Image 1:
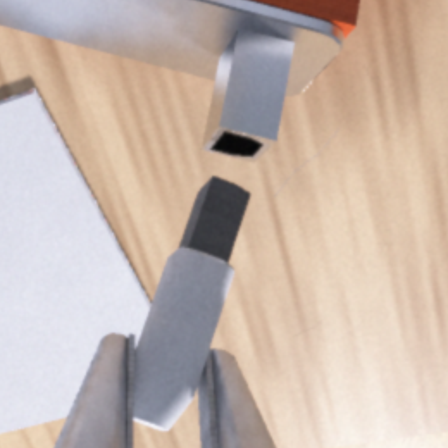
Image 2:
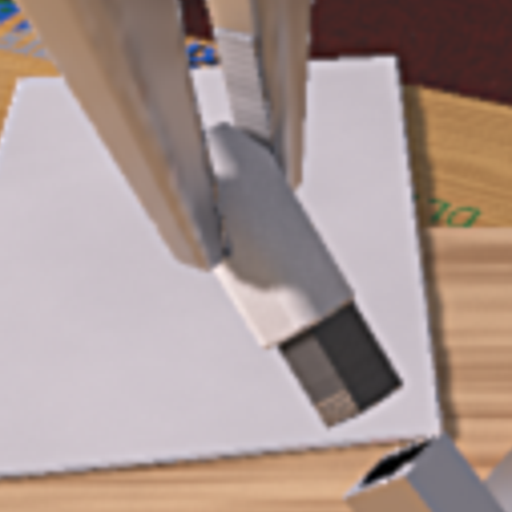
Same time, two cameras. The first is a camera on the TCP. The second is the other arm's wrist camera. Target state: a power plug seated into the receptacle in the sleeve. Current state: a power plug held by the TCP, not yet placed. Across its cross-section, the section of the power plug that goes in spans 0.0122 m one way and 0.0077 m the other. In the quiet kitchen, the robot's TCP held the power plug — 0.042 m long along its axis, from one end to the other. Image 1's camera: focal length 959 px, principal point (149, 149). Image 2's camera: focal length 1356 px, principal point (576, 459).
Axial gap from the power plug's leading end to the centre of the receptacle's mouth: 9.1 mm
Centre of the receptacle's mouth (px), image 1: (237, 145)
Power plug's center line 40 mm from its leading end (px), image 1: (151, 410)
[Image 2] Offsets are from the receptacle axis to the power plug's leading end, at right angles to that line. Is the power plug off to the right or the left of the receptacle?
It's off to the right.
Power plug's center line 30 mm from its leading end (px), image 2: (246, 219)
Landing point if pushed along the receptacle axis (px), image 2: (400, 459)
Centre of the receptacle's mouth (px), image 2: (392, 464)
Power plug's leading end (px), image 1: (225, 190)
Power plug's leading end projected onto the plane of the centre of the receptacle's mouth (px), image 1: (234, 142)
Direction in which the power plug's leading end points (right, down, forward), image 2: [0.49, 0.84, 0.21]
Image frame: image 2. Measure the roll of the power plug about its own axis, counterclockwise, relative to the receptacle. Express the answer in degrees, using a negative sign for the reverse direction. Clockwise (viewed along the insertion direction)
0
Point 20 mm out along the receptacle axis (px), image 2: (306, 352)
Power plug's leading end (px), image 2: (362, 409)
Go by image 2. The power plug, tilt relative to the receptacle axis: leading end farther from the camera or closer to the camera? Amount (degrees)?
Closer, 4 degrees
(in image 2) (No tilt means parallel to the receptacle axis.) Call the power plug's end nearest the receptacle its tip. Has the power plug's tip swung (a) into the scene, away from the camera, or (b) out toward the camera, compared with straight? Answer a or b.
b
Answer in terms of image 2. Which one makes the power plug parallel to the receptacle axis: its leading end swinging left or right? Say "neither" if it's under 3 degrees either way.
Right
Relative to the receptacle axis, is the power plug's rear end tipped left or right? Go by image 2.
Right
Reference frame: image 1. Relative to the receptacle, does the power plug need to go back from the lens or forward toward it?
Back from the lens, 1.3 mm.
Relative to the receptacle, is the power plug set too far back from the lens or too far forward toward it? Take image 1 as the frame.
Too far forward toward the lens, 1.3 mm.
